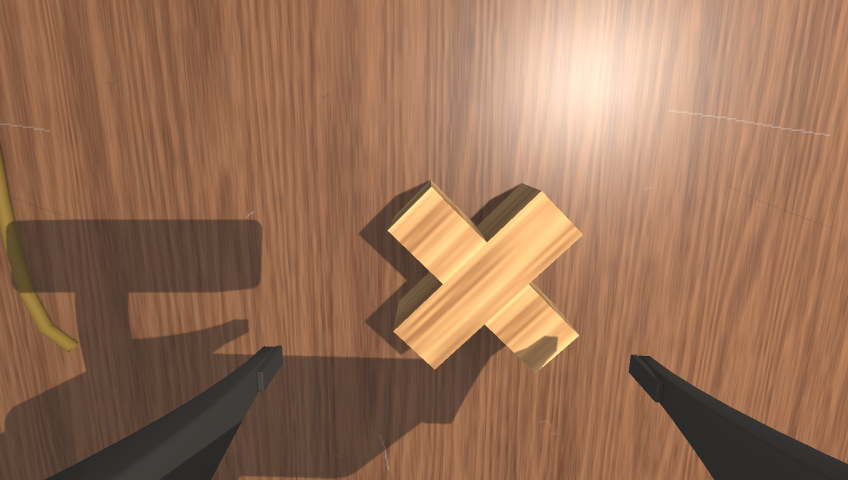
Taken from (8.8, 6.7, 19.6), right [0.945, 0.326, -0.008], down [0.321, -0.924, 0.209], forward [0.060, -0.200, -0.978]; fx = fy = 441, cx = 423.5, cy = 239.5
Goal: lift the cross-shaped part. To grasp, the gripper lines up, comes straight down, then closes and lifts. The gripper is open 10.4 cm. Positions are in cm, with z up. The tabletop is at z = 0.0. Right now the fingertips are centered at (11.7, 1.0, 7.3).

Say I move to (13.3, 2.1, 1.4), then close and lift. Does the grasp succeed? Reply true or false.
true
